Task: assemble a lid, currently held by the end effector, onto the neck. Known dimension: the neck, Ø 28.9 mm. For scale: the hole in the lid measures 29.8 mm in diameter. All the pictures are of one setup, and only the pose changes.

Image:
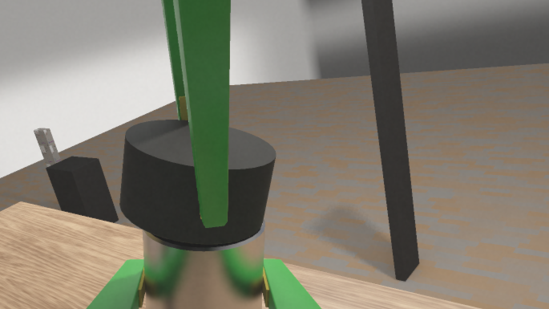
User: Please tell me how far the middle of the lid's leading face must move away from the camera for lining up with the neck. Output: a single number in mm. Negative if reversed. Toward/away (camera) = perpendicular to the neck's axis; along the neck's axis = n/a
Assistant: -0.5
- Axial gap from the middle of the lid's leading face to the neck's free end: 2.4 mm

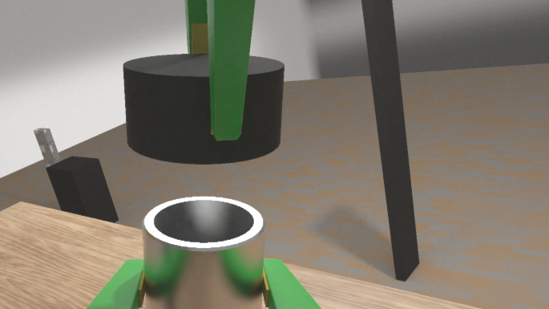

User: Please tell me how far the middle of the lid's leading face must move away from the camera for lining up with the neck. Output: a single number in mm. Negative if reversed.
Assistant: 0.0
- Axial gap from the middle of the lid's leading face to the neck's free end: 19.3 mm

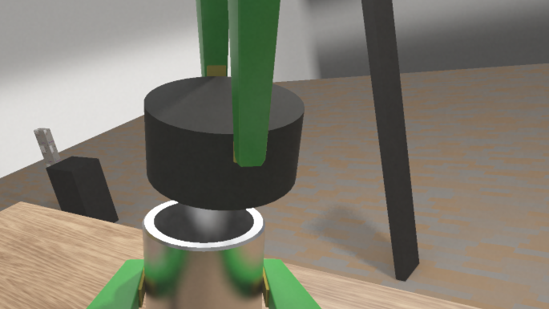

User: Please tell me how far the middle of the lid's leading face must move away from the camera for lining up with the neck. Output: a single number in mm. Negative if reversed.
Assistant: 0.0
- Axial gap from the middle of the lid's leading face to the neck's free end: 12.0 mm

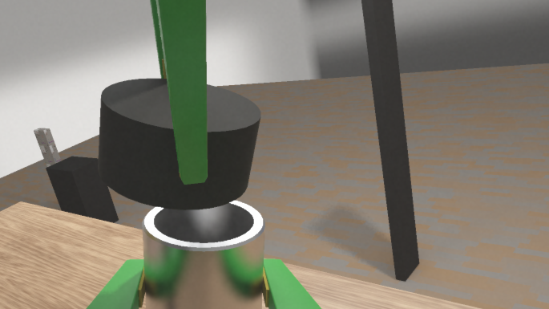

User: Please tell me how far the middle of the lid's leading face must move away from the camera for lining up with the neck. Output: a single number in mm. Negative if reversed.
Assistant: +0.7
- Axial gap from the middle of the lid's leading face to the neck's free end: 11.9 mm

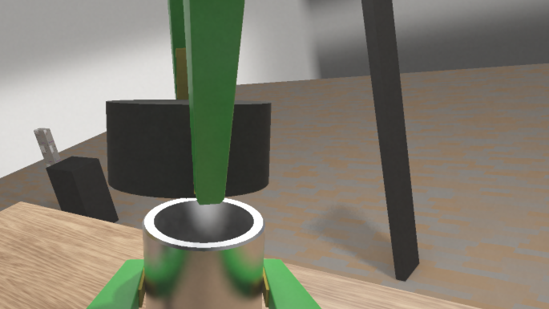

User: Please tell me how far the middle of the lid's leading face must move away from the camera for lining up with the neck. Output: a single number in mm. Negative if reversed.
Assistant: +8.1
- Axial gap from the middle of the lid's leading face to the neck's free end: 12.6 mm

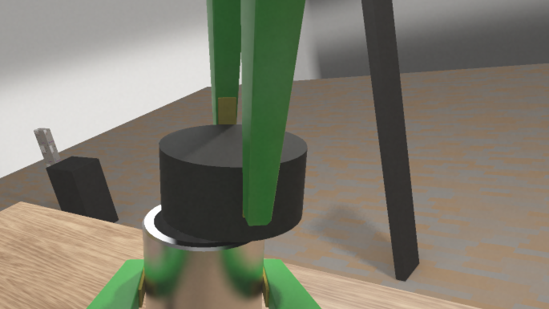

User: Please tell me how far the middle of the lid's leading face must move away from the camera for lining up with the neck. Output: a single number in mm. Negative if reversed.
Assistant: -3.0
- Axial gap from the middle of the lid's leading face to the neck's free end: 1.1 mm

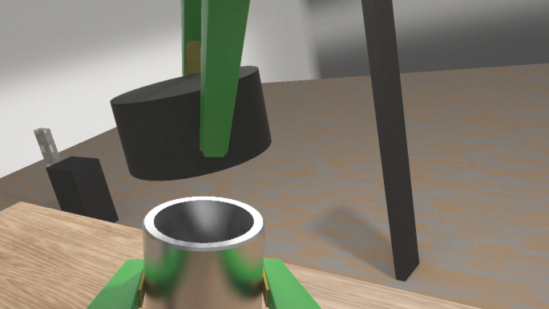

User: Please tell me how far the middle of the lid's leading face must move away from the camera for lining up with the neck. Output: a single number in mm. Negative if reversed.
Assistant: -4.0
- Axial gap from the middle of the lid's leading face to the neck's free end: 14.6 mm
